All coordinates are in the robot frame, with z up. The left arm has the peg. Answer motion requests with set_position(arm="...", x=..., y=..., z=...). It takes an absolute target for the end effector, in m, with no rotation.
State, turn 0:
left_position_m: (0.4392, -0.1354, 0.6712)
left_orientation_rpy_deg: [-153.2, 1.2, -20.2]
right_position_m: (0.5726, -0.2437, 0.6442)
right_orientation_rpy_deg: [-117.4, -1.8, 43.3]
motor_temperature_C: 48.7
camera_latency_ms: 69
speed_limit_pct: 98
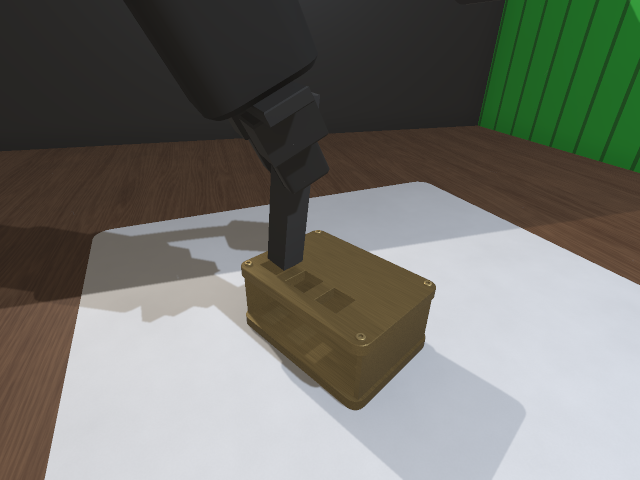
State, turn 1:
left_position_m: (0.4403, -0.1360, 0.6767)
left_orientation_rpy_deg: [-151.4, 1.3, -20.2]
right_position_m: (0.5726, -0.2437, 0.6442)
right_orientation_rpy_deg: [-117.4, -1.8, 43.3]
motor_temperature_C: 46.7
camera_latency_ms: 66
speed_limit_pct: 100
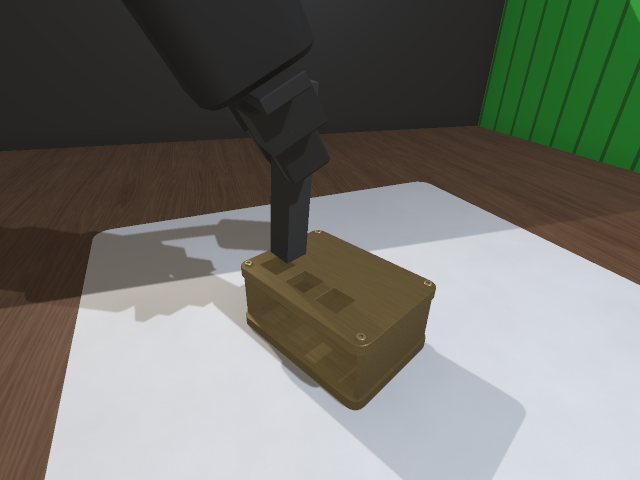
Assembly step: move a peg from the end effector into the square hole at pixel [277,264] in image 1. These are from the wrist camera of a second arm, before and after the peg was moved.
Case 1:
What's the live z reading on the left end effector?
0.6767
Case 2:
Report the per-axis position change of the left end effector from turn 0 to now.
(0.0011, -0.0006, 0.0055)
